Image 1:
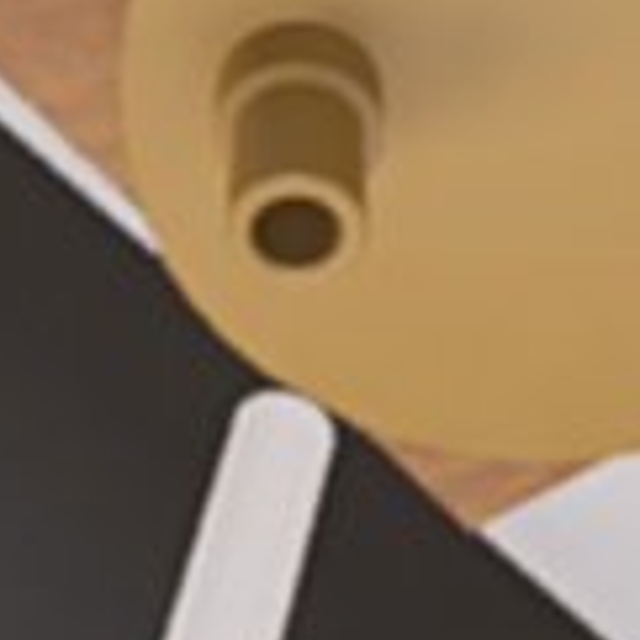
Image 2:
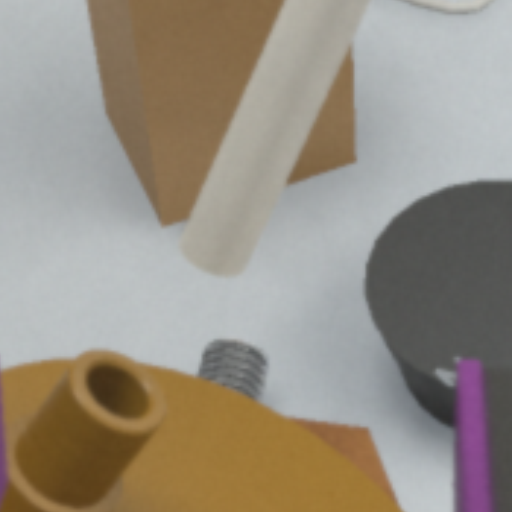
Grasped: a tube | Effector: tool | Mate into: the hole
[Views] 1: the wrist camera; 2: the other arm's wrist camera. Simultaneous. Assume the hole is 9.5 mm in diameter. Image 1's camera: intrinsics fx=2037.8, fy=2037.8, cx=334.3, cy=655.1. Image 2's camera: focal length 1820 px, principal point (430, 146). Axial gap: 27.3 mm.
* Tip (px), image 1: (284, 430)
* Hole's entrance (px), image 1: (296, 235)
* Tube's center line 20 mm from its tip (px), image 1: (240, 581)
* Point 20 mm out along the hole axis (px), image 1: (294, 367)
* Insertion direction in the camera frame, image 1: [0.00, -0.77, 0.64]
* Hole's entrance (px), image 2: (119, 389)
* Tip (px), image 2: (212, 254)
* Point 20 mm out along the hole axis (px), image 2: (193, 290)
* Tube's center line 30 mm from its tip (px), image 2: (301, 59)
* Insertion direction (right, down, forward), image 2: [-0.55, 0.70, 0.46]
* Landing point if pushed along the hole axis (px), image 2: (110, 391)
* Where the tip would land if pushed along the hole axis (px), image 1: (288, 246)
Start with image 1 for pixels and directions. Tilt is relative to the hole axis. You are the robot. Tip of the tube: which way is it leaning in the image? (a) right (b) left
a
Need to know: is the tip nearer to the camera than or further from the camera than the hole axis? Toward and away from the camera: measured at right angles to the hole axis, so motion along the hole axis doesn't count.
Further
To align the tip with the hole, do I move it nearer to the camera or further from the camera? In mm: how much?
Nearer, 1 mm
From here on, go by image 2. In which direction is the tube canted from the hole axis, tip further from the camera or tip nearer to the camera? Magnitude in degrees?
Nearer, 0.9°
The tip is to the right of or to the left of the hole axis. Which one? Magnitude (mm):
Left, 1 mm
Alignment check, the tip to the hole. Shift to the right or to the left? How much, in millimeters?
Right, 1 mm
